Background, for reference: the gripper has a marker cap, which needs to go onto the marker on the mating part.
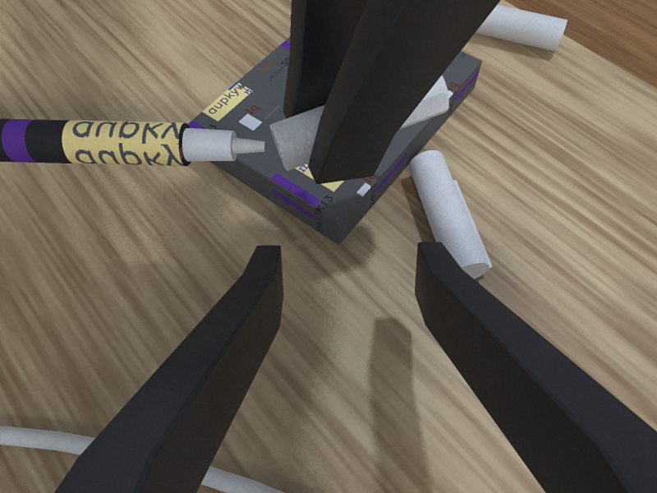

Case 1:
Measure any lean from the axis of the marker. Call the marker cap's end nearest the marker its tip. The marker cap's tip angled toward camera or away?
toward

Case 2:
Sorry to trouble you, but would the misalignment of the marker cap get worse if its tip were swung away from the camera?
No

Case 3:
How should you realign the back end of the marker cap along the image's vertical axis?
Tilt it down

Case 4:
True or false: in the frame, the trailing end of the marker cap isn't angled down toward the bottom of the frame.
True
